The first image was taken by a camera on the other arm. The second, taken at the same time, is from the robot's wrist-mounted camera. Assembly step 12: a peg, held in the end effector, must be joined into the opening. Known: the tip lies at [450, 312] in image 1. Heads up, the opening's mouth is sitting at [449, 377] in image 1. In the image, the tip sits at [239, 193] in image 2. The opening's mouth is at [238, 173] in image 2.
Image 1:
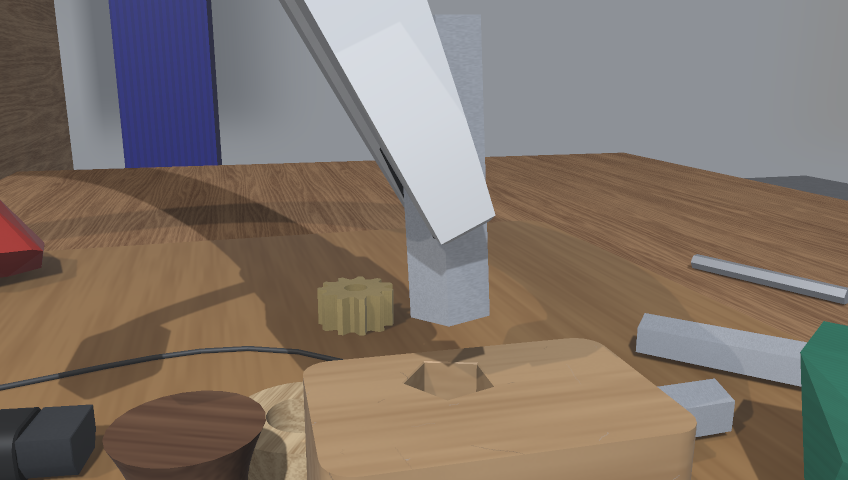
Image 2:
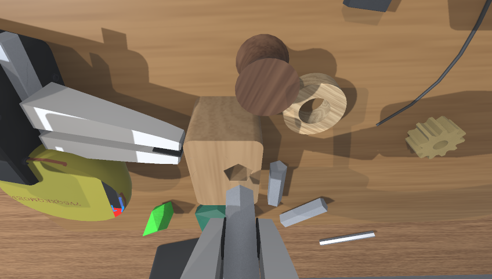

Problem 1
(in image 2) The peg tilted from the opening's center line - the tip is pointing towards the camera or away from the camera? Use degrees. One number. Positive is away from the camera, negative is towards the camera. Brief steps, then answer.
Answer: If it were straight, the peg would be seen about 58° from end-on
It's seen about 55° from end-on
Its rear end leans 58 - 55 = 3° towards the camera, so its tip points away from the camera
So: 3

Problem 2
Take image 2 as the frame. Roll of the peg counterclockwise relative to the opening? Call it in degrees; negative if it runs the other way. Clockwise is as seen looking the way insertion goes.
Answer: 0

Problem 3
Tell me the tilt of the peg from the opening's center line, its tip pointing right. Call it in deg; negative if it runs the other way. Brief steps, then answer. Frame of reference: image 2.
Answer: Tip at [239, 193]
30 mm back along its center line: [240, 239]
If it were straight, that would be at [239, 240]
The difference has a component of 1.2 px right
At about 1.81 px/mm, that's 1.2 / 1.81 = 0.7 mm
Its rear end leans asin(0.7 / 30) = 1° that way, so its tip points left
So: -1
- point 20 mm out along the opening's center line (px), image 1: [450, 294]
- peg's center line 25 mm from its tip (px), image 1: [445, 202]
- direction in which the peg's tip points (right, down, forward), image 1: [0.05, 0.97, 0.23]
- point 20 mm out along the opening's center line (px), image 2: [238, 198]
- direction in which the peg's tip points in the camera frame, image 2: [-0.04, -0.65, 0.76]
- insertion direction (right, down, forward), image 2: [-0.01, -0.69, 0.72]
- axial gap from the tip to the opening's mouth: 15.6 mm
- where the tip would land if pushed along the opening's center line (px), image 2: [239, 174]
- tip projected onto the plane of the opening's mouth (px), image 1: [449, 376]
